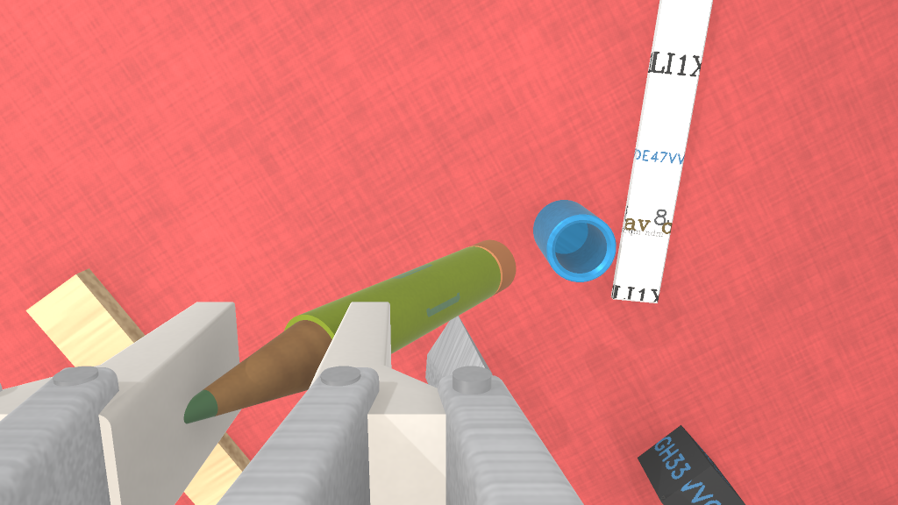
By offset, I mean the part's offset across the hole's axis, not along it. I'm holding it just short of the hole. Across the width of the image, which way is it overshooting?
To the left.
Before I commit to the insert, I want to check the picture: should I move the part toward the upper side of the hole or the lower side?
Move it toward the upper side in the picture.
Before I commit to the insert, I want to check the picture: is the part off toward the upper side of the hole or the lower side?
It's off toward the lower side in the picture.
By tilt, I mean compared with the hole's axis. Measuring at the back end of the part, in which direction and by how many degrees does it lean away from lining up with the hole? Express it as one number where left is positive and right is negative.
+31.0°
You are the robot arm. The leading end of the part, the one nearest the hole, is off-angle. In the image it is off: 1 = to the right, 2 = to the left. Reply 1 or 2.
1
